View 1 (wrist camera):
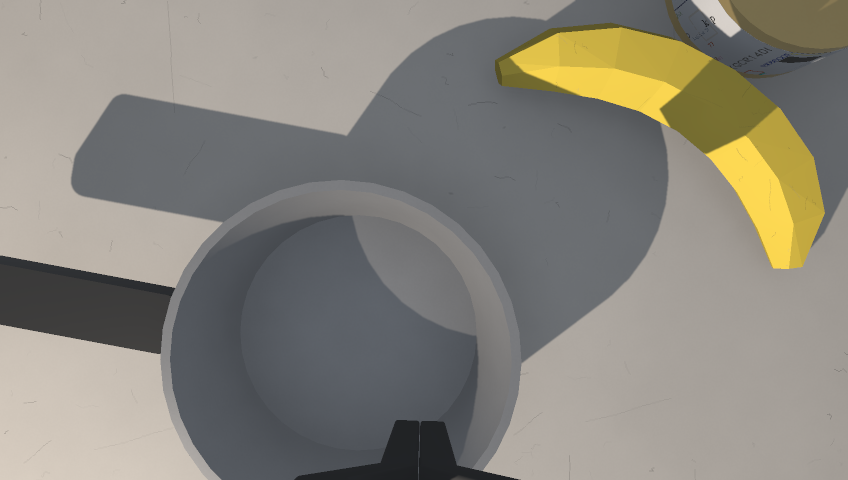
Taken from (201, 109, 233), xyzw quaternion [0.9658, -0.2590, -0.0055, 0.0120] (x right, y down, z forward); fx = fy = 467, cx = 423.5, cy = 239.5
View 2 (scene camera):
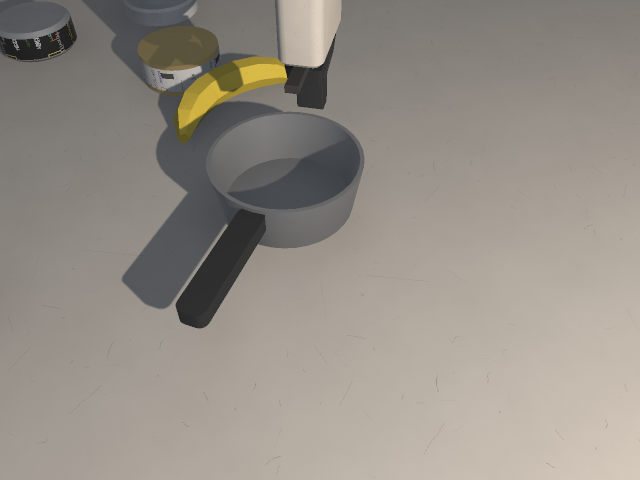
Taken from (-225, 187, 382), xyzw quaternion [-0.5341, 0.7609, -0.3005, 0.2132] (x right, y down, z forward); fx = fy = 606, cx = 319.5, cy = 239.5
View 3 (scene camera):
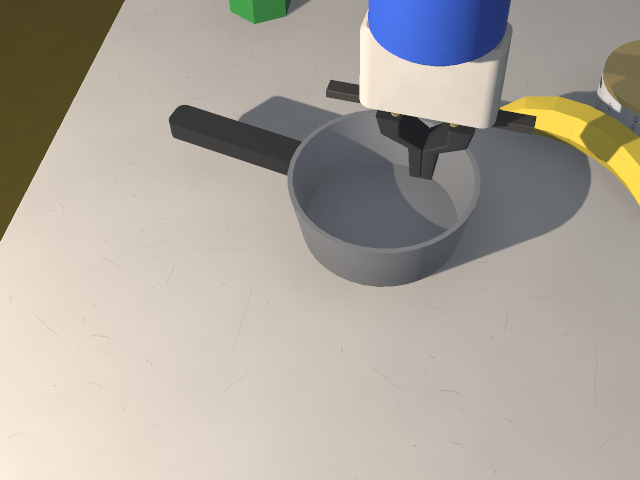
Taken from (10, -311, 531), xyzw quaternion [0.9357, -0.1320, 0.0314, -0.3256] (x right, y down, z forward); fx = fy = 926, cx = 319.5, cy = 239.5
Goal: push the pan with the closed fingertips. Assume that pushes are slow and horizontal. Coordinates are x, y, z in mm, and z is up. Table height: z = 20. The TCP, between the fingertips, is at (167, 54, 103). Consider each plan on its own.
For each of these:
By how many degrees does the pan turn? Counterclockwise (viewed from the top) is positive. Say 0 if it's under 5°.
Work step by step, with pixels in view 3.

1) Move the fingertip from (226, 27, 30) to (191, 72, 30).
Center of mass: (372, 202)
Path: (513, 248) to (442, 211)
Looking along the push, its line passes 27 mm right of the center of mass.
Pushing on the right turns it counterclockwise.
Answer: 11

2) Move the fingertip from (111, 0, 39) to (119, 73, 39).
Center of mass: (372, 202)
Path: (362, 314) to (343, 225)
Looking along the push, its line passes 23 mm left of the center of mass.
Pushing on the left turns it clockwise.
Answer: -10
